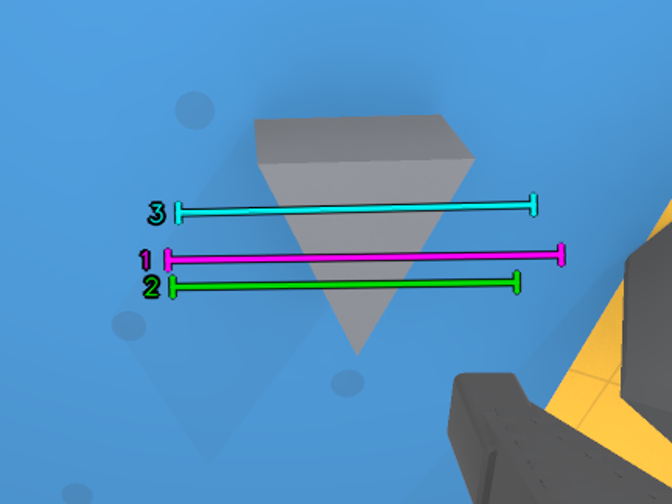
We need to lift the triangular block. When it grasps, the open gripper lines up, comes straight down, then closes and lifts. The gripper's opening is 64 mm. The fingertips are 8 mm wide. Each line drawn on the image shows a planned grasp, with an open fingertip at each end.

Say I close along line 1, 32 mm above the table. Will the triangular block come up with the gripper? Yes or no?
No
